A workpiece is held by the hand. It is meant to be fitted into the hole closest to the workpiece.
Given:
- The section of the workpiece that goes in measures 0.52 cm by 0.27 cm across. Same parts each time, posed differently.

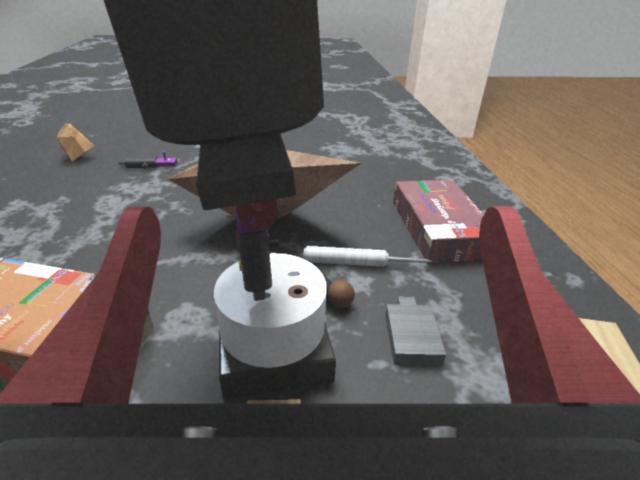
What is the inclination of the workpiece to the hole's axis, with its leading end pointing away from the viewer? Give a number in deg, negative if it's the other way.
-4.8

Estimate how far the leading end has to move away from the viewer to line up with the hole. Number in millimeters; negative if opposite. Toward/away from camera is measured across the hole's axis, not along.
4

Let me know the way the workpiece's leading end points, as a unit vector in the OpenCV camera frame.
[0.02, 0.87, 0.50]

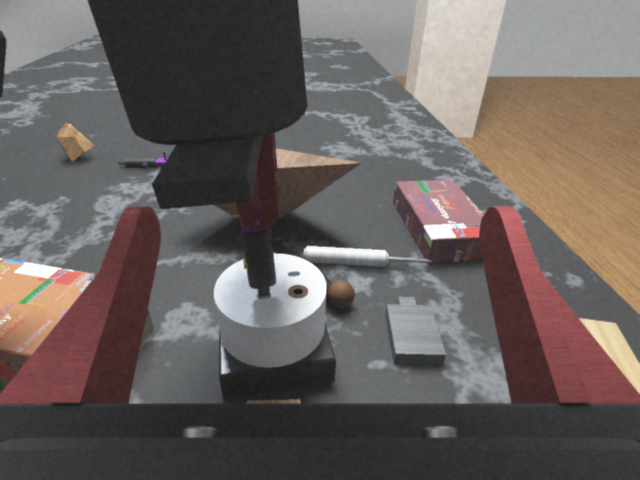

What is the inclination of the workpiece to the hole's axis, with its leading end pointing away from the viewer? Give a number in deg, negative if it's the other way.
-2.0

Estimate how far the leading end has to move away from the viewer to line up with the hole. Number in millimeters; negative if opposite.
0

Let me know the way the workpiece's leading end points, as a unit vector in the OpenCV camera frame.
[0.03, 0.84, 0.54]

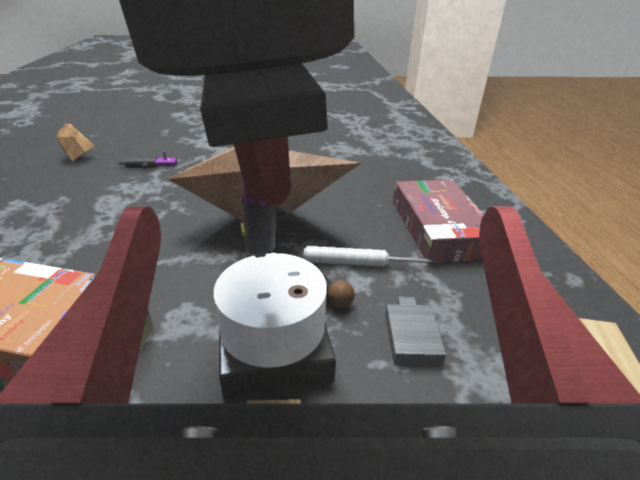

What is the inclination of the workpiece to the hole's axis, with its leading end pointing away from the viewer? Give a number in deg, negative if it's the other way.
18.0

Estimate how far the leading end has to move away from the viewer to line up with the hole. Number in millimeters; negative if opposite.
-3

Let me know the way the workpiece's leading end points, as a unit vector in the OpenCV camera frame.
[-0.10, 0.61, 0.78]

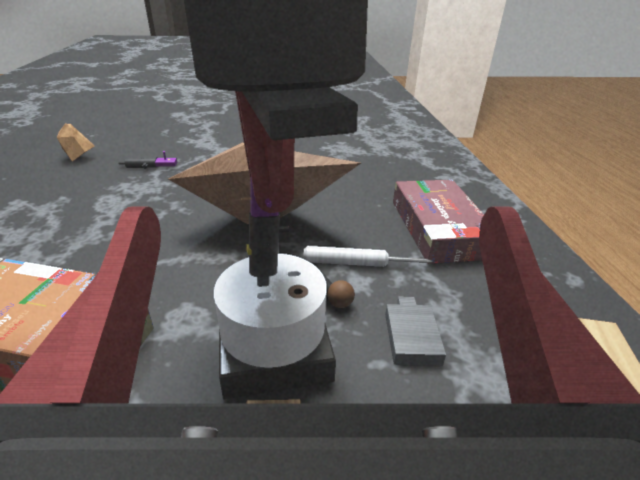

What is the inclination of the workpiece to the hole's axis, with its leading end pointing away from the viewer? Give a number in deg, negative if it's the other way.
-5.4

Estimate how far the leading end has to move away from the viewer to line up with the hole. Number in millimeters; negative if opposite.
0

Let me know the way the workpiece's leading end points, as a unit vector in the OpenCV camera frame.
[-0.08, 0.88, 0.47]
